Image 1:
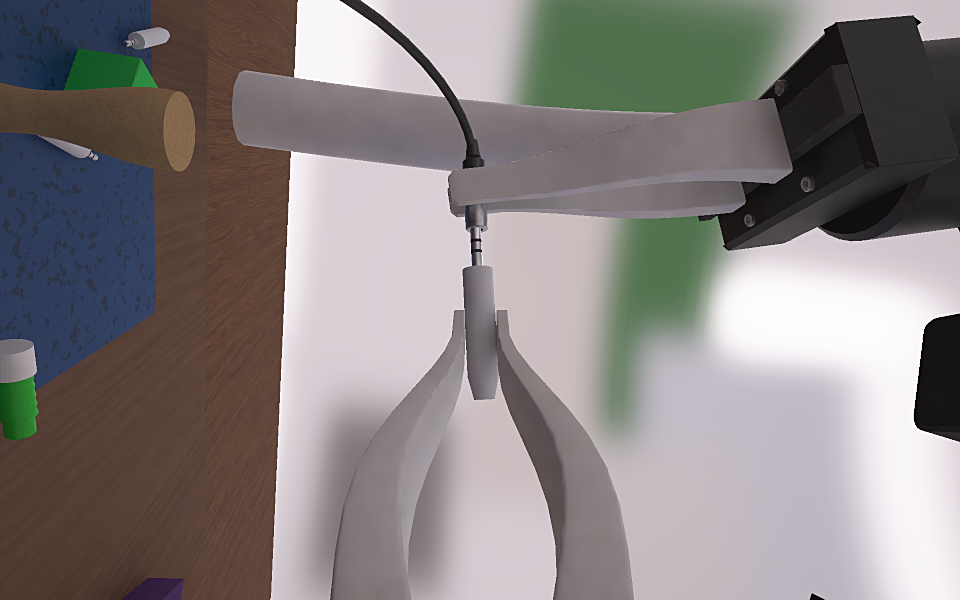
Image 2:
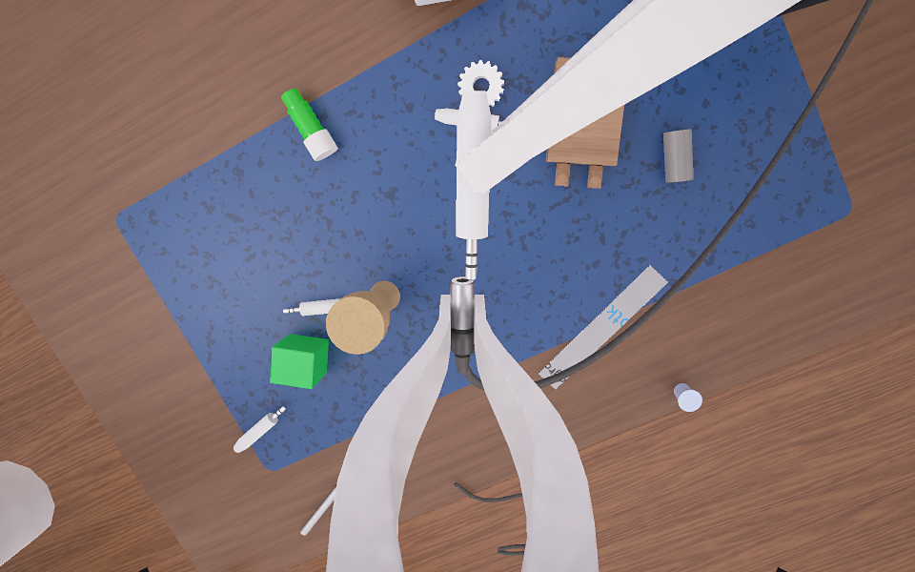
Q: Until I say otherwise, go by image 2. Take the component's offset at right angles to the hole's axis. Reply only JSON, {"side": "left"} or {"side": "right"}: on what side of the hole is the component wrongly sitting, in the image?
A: {"side": "right"}

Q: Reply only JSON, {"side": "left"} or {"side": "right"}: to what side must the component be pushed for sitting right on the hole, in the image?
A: {"side": "left"}

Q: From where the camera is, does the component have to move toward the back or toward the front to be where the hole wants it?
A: front

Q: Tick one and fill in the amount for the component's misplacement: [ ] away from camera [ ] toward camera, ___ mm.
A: Away from camera, 0.7 mm
